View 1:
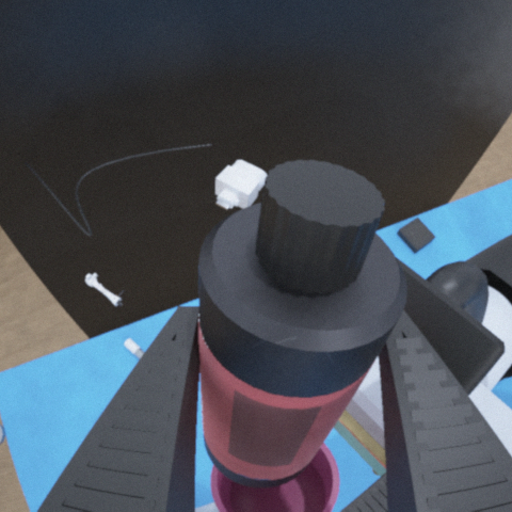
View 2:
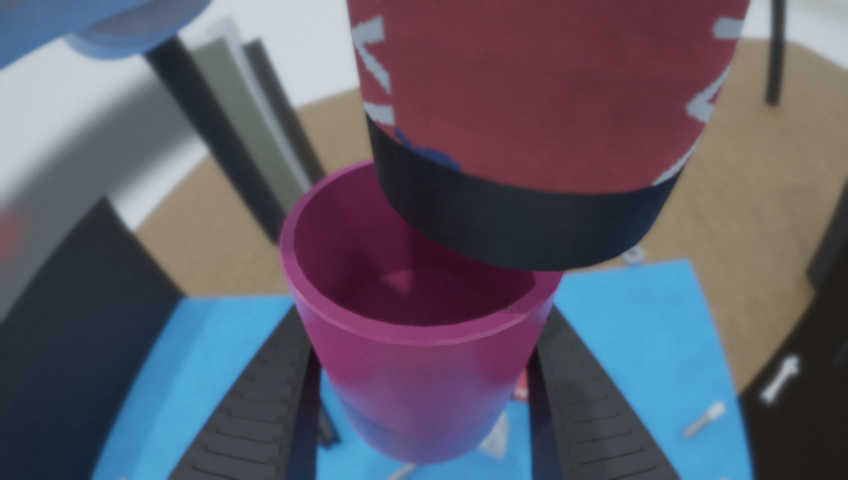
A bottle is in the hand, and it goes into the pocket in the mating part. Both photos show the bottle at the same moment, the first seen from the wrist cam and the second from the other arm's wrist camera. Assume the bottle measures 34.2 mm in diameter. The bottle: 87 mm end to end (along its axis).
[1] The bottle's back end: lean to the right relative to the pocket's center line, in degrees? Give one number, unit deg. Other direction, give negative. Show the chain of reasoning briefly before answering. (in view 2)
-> Leading end at (520, 161)
10 mm back along its center line: (531, 87)
If it were straight, that would be at (532, 81)
The difference has a component of 2.2 px to the left
At about 9.38 px/mm, that's 2.2 / 9.38 = 0.2 mm
Its back end leans asin(0.2 / 10) = 1° that way, so its leading end points to the right
Final answer: -1

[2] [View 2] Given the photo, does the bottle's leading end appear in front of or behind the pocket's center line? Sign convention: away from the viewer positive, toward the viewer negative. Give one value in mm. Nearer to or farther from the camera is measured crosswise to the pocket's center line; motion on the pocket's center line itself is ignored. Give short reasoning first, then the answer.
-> View 2: leading end at (520, 161), pocket at (423, 217)
View 1: leading end at (259, 437), pocket at (274, 479)
Let g be the gap along the axis, d the offset away from view 2's camera, and s the offset to the right in view 2
s ≈ 11.9 mm
In view 2 it looks 6.8 mm out along the axis: 0.79 g + 0.61 d - 0.09 s = 6.8
In view 1 it looks -2.1 mm across the axis (right is positive): -0.95 d - 0.31 s = -2.1
Solving: g = 11.3 mm, d = -1.7 mm
Final answer: -1.7

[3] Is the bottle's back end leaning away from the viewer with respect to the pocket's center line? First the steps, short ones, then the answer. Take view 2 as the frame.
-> If it were straight, the bottle would be seen about 63° from end-on
It's seen about 52° from end-on
Its back end leans 63 - 52 = 11° toward the viewer, so its leading end points away from the viewer
Final answer: No
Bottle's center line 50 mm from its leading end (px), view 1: (284, 346)
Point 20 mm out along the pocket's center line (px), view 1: (271, 465)
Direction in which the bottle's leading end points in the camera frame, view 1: [-0.17, 0.74, 0.65]
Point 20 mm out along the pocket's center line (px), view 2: (423, 79)
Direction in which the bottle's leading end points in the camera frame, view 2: [0.05, 0.62, 0.78]
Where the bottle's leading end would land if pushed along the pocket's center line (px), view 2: (507, 233)
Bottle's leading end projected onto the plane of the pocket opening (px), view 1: (261, 447)

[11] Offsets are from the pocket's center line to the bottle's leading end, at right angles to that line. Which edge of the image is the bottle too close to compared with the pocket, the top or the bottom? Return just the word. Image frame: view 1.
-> top

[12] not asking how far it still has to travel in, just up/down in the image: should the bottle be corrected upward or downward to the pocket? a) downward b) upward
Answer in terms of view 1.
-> a
